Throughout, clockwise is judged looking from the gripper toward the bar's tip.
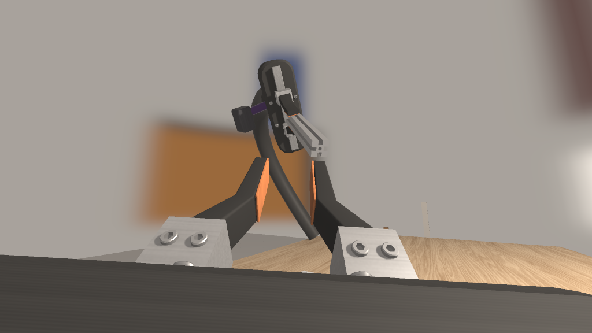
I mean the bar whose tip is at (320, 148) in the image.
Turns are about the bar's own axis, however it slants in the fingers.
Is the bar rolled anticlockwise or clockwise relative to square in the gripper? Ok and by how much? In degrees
15 deg anticlockwise

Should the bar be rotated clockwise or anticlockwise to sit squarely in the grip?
Clockwise

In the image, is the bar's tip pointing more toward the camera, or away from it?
Toward
